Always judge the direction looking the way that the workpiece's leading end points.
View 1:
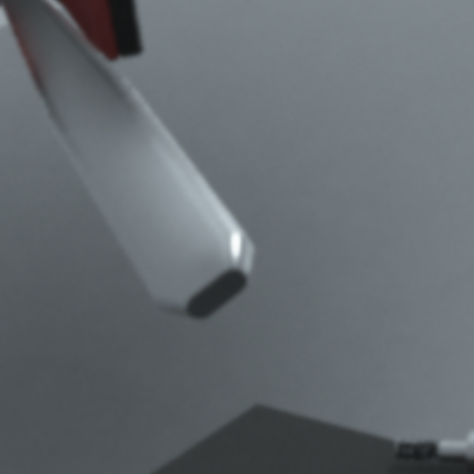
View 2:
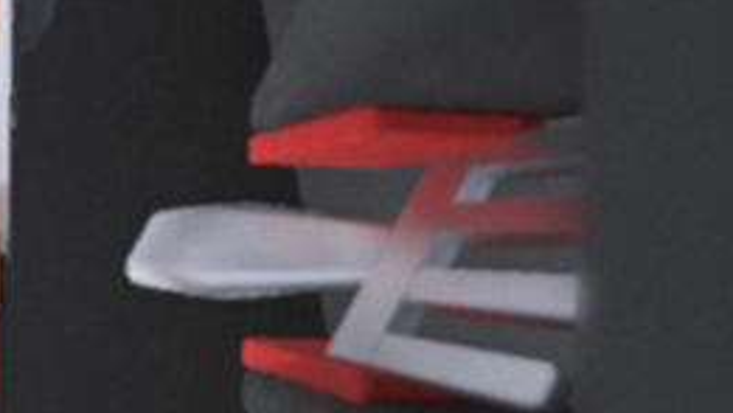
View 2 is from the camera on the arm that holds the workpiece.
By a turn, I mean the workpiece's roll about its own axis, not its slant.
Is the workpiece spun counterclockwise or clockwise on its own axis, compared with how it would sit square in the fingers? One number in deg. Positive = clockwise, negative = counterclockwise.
27.7
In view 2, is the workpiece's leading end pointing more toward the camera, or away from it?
away
